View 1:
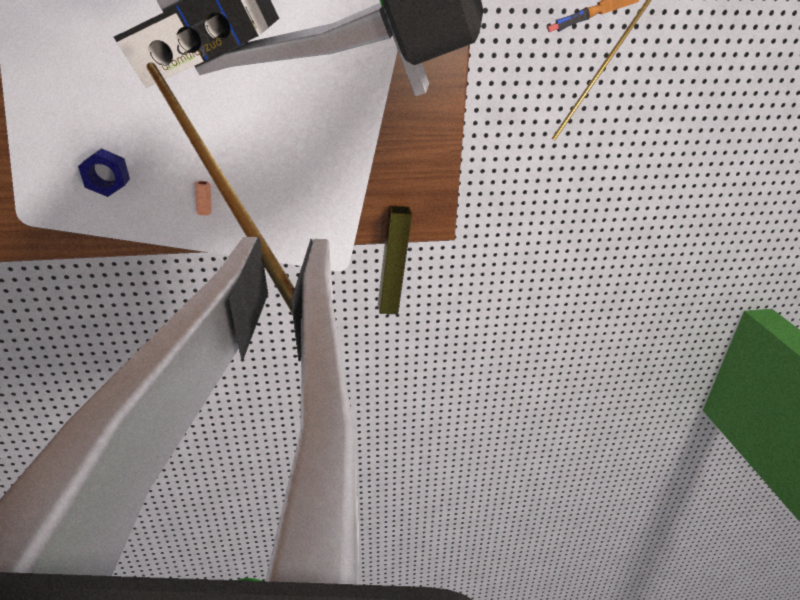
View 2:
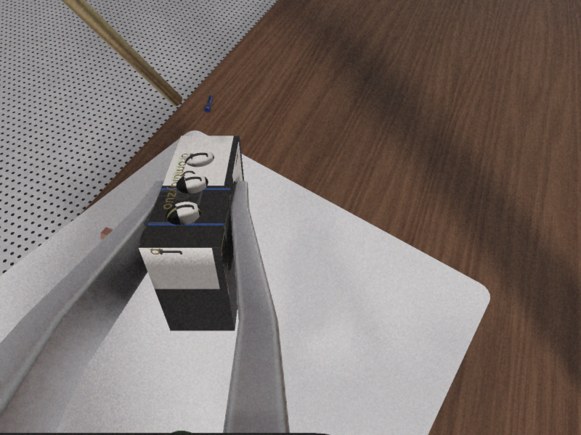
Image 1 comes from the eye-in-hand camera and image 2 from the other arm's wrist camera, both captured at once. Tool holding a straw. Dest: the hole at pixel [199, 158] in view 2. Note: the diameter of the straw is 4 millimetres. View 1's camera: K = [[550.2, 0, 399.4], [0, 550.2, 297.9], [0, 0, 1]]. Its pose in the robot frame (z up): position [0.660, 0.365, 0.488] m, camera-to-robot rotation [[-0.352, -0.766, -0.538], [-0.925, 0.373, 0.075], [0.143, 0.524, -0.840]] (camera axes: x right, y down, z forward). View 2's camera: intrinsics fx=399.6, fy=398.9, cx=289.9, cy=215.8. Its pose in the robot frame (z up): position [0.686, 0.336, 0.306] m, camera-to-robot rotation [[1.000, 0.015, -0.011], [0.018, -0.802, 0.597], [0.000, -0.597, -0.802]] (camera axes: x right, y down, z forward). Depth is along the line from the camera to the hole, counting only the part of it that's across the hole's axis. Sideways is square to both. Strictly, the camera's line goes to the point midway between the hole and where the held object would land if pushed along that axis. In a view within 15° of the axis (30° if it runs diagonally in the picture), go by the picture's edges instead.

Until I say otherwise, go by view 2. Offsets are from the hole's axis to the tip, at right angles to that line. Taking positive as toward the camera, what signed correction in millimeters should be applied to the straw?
-5.0 mm

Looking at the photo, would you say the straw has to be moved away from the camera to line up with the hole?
Yes

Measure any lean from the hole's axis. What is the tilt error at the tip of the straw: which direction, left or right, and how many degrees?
Right, 27°

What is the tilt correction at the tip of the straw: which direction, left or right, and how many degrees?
Left, 27°

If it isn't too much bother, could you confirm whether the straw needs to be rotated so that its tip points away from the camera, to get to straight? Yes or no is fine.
No

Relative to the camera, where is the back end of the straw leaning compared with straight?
Toward the camera
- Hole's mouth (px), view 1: [160, 53]
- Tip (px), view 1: [151, 67]
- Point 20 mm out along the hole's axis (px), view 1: [143, 63]
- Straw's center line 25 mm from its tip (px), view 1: [165, 90]
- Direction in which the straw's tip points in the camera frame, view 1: [-0.50, -0.63, 0.59]
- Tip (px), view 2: [177, 100]
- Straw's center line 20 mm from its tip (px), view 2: [135, 60]
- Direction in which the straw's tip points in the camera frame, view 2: [0.35, 0.32, 0.88]
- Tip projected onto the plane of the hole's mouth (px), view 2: [191, 167]
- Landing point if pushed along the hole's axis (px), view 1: [173, 52]

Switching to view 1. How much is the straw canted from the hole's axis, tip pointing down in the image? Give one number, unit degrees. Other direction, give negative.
-22

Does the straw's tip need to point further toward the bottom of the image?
Yes
